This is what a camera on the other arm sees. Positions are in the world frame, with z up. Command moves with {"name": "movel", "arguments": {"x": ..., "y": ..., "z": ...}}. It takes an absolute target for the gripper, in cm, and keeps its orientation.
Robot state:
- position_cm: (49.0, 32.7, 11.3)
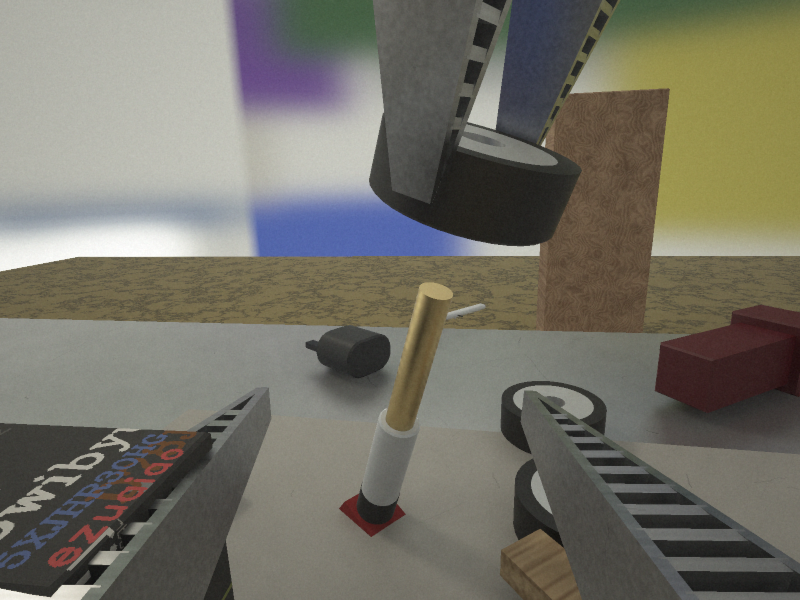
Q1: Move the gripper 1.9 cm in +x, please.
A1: {"name": "movel", "arguments": {"x": 50.9, "y": 32.7, "z": 11.3}}
